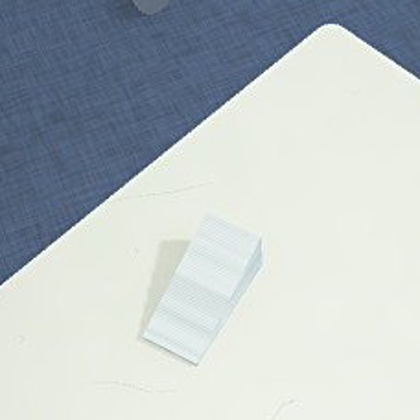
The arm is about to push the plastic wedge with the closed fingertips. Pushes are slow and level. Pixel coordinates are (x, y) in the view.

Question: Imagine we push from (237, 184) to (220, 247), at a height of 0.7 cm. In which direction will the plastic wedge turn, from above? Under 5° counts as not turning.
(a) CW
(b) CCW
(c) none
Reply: c
